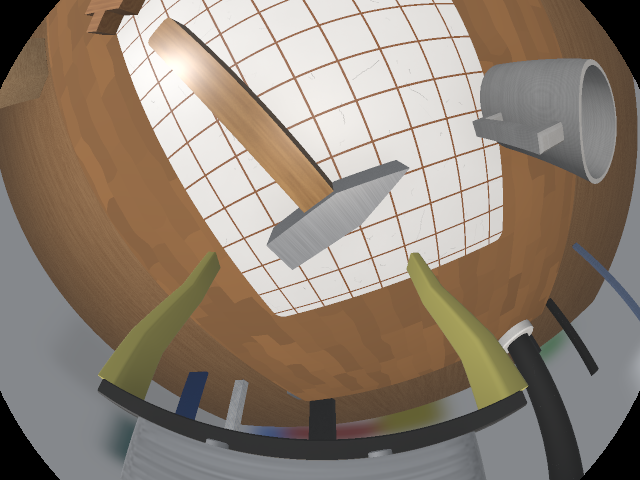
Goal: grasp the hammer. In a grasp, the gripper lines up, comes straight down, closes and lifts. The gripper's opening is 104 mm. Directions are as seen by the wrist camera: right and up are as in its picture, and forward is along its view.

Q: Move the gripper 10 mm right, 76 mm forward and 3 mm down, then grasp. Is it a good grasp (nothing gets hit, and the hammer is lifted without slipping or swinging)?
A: No.

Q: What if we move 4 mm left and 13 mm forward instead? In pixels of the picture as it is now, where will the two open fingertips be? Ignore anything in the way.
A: (222, 258) and (394, 259)

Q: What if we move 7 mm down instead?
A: (218, 272) and (407, 274)

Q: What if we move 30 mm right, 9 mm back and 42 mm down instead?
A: (268, 342) and (453, 333)

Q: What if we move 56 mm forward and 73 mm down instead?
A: (254, 338) and (376, 340)

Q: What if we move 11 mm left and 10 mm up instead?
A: (201, 242) and (389, 243)

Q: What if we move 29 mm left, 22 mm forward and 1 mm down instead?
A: (196, 257) and (350, 260)

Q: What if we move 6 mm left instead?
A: (209, 260) and (398, 261)

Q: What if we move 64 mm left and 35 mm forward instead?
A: (169, 254) and (295, 257)
